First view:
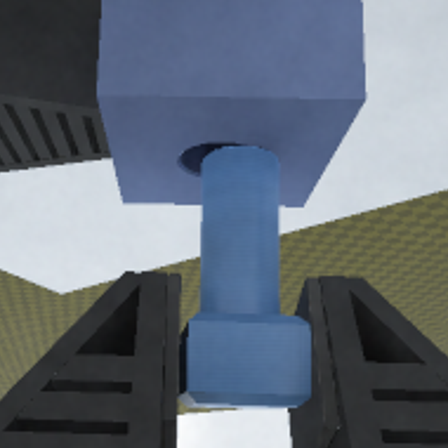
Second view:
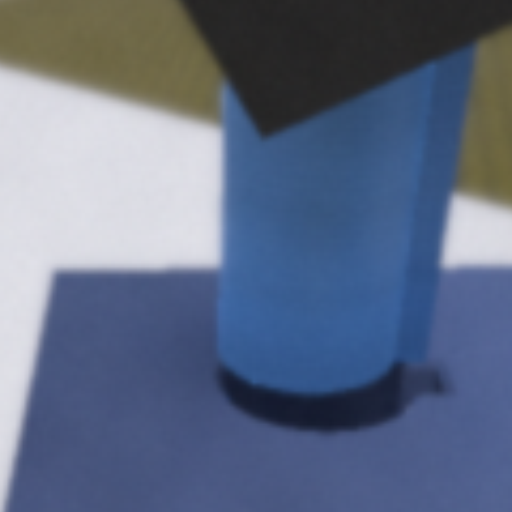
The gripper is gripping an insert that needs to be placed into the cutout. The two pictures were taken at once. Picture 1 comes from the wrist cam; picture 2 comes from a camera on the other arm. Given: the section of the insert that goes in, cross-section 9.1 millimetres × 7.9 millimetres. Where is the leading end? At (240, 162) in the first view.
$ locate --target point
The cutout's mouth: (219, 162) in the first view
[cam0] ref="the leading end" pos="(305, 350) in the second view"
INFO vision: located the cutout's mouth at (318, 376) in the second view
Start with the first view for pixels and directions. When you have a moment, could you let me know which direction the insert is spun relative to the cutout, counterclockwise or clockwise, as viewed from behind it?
Clockwise

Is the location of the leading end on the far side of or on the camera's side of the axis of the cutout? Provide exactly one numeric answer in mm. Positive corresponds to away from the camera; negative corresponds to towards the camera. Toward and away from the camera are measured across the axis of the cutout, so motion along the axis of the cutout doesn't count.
-0.2

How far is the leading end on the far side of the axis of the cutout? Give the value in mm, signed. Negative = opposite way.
-0.2

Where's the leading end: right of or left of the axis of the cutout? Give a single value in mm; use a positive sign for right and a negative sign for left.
+2.1

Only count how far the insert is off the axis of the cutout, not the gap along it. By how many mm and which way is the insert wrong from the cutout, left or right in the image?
2.1 mm right

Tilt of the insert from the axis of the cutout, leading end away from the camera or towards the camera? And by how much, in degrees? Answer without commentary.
0°
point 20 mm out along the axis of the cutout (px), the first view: (217, 353)
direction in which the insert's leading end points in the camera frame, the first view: [0.03, -0.98, 0.19]
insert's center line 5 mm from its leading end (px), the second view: (314, 242)
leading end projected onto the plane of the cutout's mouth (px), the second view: (305, 353)
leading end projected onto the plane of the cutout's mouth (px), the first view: (240, 160)

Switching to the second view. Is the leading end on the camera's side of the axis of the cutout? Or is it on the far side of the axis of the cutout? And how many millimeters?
2.0 mm to the far side

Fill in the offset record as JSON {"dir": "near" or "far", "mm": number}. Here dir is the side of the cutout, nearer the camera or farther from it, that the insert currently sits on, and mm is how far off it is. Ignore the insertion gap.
{"dir": "far", "mm": 2.0}
